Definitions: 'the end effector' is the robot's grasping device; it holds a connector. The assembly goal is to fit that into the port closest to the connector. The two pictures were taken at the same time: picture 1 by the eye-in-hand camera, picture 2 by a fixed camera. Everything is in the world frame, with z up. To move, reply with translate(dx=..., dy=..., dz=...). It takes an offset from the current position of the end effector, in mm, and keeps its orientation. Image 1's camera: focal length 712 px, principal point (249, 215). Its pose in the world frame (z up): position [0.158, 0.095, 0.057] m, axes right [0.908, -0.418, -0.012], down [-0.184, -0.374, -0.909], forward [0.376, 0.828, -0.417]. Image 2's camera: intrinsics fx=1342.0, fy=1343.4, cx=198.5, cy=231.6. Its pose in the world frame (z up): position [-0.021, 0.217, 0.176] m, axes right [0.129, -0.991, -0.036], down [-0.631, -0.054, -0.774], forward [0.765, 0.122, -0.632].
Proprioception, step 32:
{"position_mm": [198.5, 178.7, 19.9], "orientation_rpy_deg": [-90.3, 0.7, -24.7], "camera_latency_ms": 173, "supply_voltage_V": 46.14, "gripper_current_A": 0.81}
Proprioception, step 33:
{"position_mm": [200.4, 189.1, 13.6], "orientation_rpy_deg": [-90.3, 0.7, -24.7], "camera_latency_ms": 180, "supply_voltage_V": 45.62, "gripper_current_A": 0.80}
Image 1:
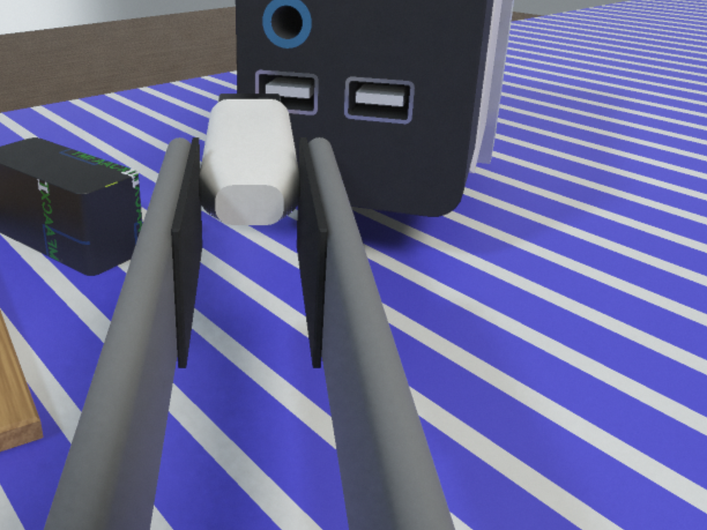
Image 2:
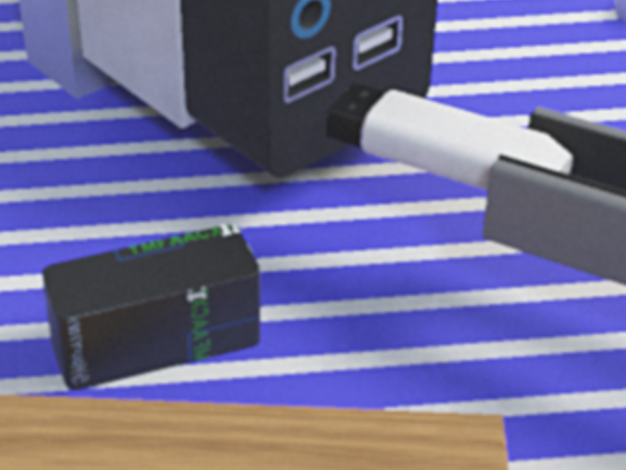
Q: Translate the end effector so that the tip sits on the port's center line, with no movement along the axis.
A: translate(dx=2.4, dy=-2.4, dz=0.6)

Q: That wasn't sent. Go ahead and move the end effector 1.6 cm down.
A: translate(dx=0.0, dy=0.0, dz=-16.0)
